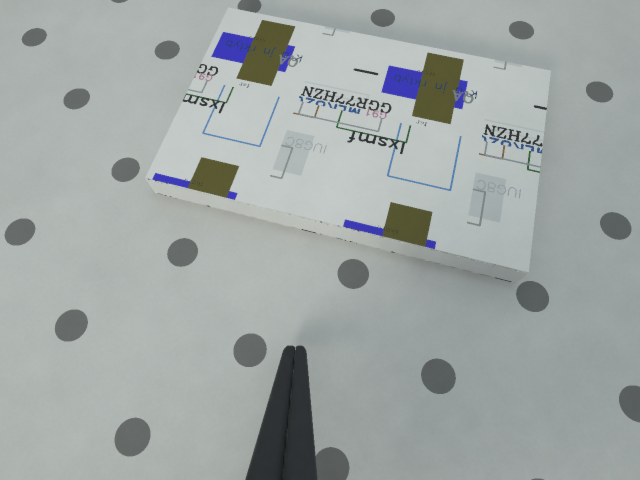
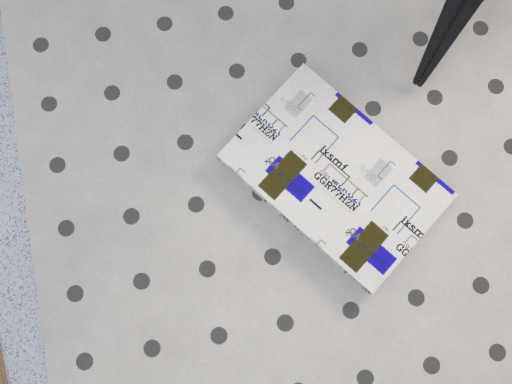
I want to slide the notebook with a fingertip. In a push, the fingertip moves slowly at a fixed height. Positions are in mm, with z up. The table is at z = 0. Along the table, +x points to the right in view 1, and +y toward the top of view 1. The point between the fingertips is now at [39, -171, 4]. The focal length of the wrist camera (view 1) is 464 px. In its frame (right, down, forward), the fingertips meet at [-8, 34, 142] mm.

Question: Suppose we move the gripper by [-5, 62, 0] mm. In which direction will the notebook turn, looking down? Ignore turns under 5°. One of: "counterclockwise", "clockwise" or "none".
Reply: clockwise
